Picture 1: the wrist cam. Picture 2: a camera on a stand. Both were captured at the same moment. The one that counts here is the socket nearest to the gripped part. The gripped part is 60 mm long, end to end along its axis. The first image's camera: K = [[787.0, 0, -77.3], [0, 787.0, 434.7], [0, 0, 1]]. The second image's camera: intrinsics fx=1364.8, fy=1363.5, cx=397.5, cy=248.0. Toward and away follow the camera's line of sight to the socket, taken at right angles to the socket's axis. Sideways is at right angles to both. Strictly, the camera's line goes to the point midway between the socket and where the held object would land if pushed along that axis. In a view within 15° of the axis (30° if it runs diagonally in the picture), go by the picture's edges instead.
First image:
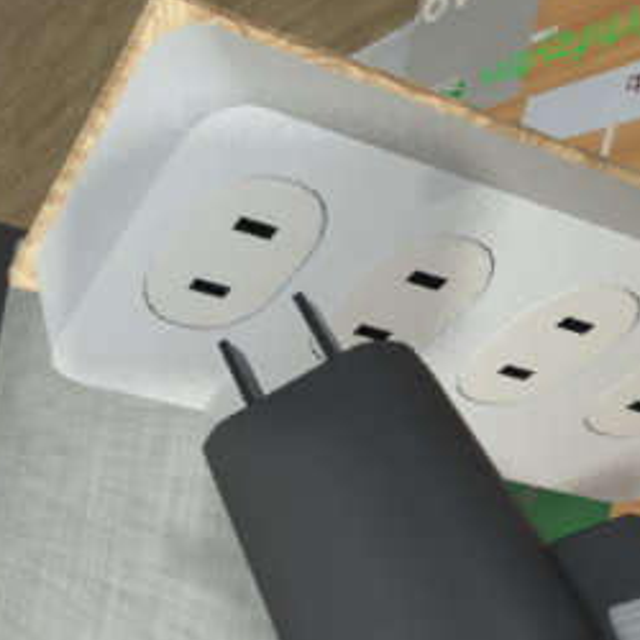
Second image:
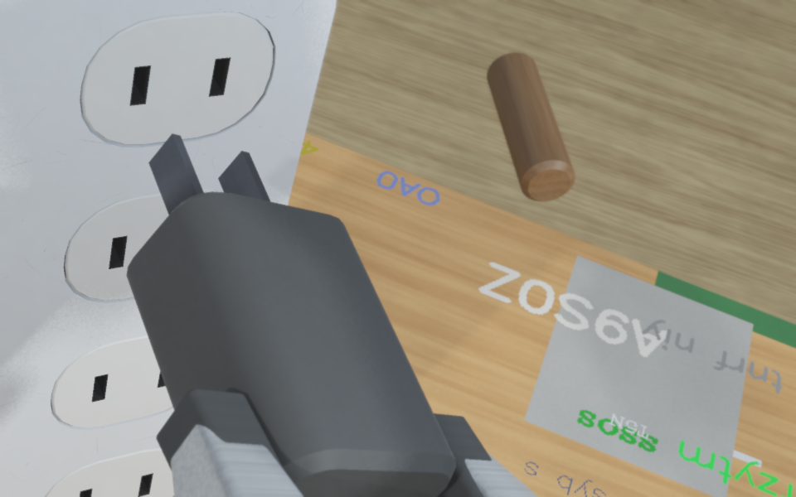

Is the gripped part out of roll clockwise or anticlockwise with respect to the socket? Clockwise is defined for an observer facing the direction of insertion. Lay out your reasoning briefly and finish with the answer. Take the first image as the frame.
Across its leading end, its midline runs from (226, 349) to (308, 298)
Matched to the socket, that would run from (238, 354) to (296, 292)
So it's rolled about 24° clockwise
So: clockwise
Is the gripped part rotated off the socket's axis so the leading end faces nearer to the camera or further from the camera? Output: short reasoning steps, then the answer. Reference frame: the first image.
Leading end at (266, 324)
30 mm back along its center line: (349, 484)
If it were straight, that would be at (336, 476)
The difference has a component of 13.3 px further from the camera
At about 3.99 px/mm, that's 13.3 / 3.99 = 3.3 mm
Its back end leans asin(3.3 / 30) = 6° that way, so its leading end points nearer to the camera
So: nearer
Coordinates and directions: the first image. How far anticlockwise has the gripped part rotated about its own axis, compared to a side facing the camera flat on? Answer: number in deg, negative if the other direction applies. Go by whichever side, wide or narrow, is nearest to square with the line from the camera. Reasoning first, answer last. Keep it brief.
Across its leading end, its midline runs from (226, 349) to (308, 298)
Square to the camera, that would run from (222, 346) to (311, 302)
So it's rolled about 11° anticlockwise
So: 11
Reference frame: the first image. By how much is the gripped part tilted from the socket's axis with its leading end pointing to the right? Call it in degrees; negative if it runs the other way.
-2
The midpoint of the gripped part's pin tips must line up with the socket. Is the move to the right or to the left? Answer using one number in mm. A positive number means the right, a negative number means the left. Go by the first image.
-0.5
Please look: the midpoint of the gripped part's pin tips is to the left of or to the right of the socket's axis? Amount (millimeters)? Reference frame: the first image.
right, 0.5 mm
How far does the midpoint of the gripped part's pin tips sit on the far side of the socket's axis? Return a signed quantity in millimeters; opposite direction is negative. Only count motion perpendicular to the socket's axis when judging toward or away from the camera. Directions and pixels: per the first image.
3.5
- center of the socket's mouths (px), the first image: (231, 259)
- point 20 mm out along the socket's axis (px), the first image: (269, 341)
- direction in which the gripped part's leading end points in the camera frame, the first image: [-0.12, -0.80, 0.59]
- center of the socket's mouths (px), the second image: (180, 81)
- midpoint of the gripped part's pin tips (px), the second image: (199, 155)
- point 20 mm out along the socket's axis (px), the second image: (229, 167)
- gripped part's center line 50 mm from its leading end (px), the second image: (317, 442)
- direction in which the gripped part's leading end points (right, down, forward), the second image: [-0.38, -0.77, 0.52]
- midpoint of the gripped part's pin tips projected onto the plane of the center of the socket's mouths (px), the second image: (167, 98)
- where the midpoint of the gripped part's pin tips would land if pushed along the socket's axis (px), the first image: (241, 271)
